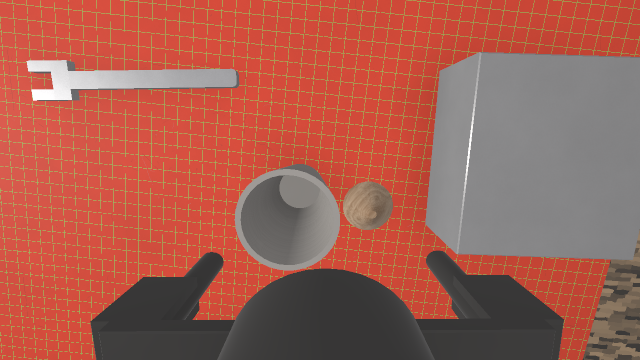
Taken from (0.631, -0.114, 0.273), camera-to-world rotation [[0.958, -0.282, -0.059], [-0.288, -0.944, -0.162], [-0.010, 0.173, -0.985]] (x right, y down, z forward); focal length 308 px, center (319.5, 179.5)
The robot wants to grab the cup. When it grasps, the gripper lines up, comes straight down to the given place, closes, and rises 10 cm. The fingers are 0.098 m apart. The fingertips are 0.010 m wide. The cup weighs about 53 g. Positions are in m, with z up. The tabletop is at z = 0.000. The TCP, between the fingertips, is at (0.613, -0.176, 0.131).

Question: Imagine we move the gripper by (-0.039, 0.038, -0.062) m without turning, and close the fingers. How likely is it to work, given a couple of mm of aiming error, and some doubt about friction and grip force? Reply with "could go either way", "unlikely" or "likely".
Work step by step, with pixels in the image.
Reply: Open fingertips: (181, 185) and (325, 183)
Their height above the table: 0.069 m
Way in: a finger hits the cup at (331, 197).
Answer: unlikely
